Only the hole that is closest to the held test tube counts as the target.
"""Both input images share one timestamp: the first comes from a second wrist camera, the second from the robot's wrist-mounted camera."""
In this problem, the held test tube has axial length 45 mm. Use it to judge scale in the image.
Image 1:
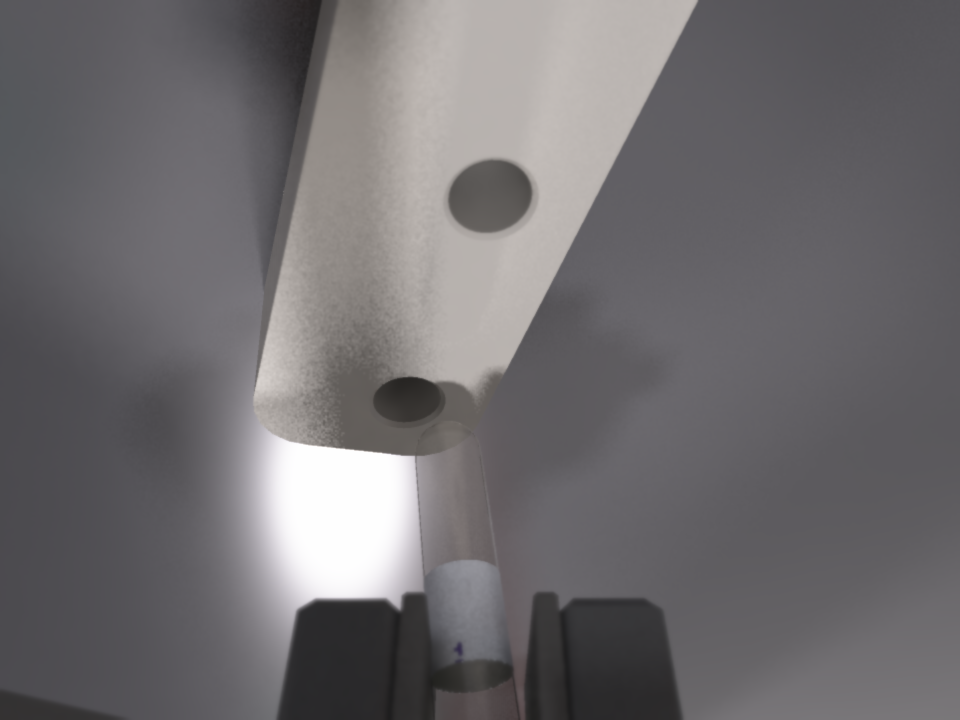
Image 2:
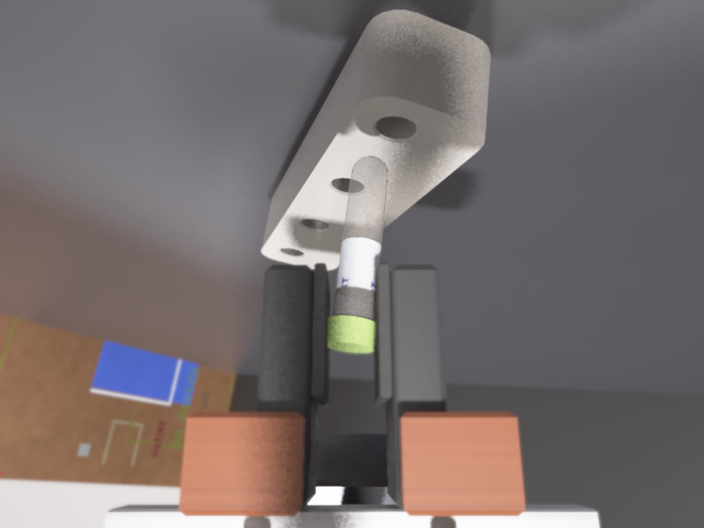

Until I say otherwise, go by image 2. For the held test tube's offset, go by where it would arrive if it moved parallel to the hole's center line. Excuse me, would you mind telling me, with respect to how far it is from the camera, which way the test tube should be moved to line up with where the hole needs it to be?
Nearer the camera

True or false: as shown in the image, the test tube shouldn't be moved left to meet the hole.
True

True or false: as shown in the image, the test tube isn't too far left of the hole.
False
